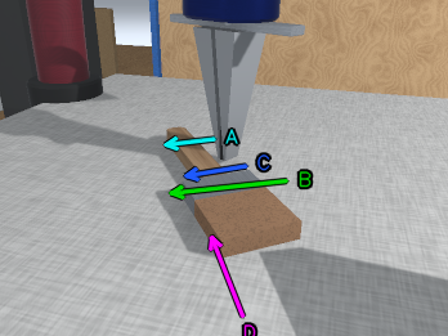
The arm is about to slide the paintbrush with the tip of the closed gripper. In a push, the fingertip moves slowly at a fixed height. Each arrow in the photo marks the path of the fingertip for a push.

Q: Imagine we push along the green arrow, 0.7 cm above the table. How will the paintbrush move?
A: It slides, and turns clockwise by about 30° (seen from above).
